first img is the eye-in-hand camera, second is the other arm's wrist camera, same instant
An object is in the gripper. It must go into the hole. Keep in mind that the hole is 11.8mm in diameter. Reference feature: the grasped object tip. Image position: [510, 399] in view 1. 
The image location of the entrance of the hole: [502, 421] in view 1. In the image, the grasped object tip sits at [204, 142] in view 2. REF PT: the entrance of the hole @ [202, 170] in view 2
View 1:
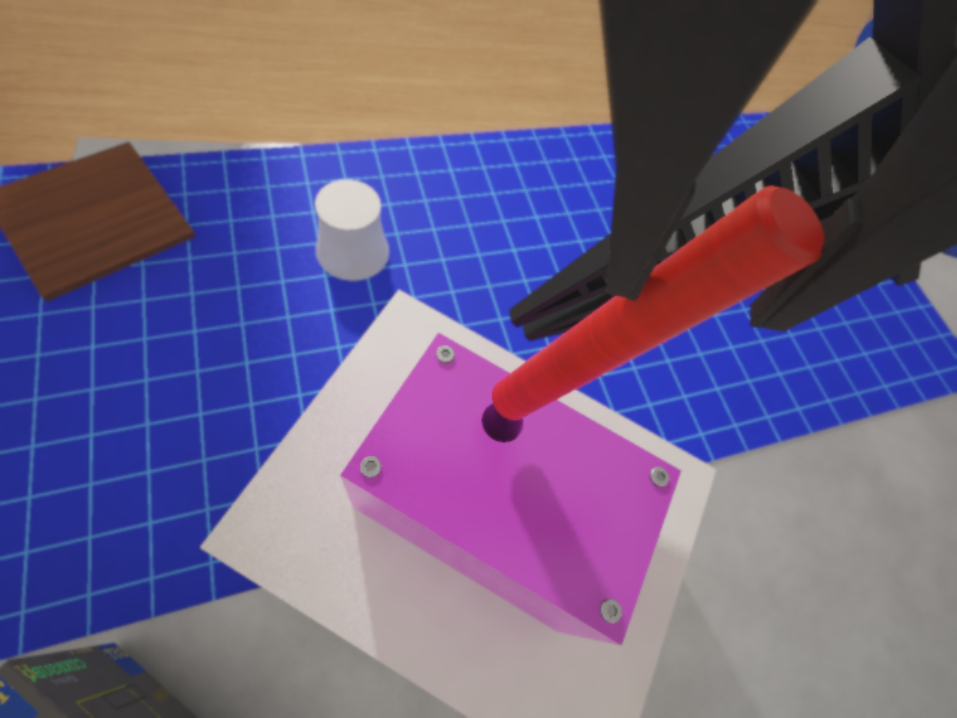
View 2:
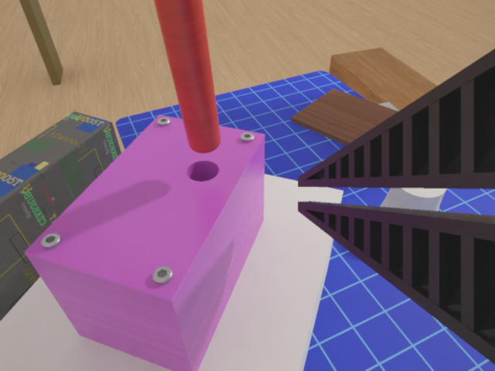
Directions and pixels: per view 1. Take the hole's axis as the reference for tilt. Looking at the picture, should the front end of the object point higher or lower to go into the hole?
lower
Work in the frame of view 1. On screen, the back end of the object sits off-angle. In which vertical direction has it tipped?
Down
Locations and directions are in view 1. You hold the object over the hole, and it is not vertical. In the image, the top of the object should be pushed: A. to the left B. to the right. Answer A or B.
A
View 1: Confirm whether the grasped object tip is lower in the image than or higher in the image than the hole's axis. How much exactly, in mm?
2 mm higher
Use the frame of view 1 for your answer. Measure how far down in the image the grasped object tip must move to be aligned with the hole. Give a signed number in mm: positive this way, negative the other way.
2
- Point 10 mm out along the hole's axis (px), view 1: [510, 409]
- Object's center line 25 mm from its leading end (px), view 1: [562, 367]
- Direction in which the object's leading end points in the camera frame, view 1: [-0.39, 0.35, 0.85]
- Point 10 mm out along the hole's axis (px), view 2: [199, 148]
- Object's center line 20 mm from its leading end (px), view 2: [196, 98]
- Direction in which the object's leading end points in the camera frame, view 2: [0.03, 0.56, 0.83]
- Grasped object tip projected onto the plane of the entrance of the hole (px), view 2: [208, 169]
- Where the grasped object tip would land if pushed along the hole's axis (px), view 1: [500, 414]
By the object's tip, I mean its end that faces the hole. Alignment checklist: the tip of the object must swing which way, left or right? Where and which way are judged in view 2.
left
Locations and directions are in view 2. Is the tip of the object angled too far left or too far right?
Too far right
